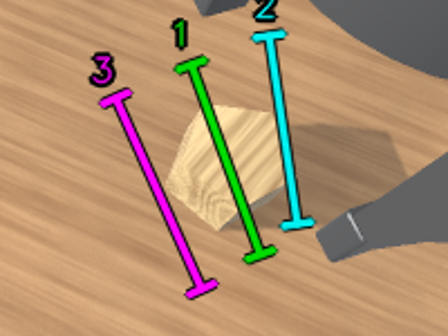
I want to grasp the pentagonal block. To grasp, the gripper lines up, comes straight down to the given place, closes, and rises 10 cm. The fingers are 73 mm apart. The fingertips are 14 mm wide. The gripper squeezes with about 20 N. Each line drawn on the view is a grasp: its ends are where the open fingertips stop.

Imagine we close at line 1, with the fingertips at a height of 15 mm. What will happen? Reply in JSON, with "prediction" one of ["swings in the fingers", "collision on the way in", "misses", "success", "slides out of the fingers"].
{"prediction": "success"}
